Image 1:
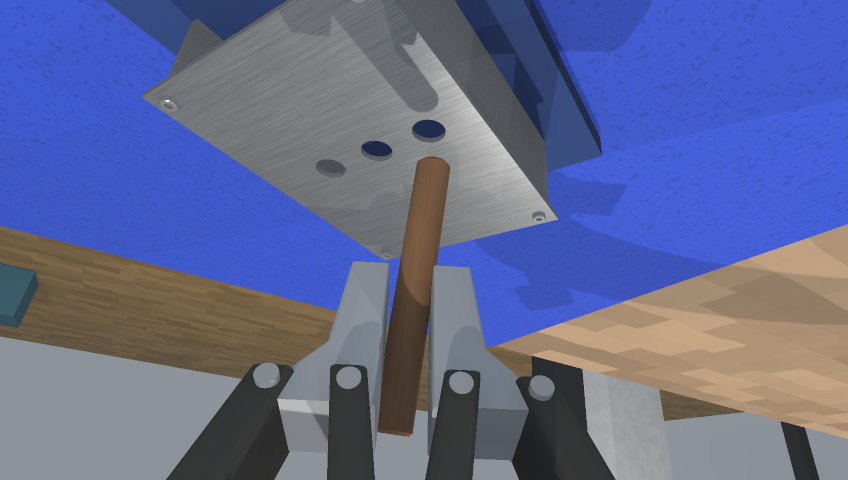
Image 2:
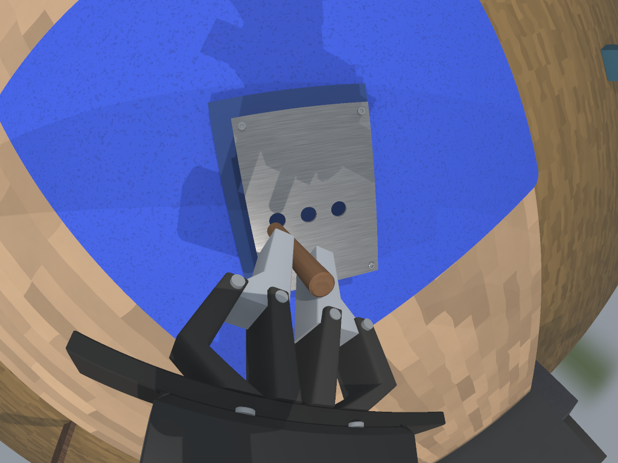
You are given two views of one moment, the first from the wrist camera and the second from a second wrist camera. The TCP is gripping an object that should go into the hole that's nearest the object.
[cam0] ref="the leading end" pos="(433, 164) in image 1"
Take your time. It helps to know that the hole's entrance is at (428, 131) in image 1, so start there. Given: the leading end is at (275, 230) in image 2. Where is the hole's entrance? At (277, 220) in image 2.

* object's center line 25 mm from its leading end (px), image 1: (421, 245)
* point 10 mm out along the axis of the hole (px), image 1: (426, 158)
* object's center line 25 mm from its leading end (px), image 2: (286, 243)
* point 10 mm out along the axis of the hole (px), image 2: (279, 226)
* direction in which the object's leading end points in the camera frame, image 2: [-0.32, -0.25, 0.91]
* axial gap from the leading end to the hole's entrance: 13.6 mm
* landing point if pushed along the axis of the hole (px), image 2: (272, 222)
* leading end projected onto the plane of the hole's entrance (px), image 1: (436, 127)
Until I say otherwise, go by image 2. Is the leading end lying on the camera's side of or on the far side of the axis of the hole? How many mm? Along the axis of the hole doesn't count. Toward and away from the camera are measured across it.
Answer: 0.1 mm to the far side
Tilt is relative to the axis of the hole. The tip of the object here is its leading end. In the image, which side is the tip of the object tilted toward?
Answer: Left
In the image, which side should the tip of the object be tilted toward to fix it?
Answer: Right
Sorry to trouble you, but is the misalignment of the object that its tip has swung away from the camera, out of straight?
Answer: Yes
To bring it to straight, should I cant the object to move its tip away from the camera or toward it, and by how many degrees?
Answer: Tip toward the camera, 3°
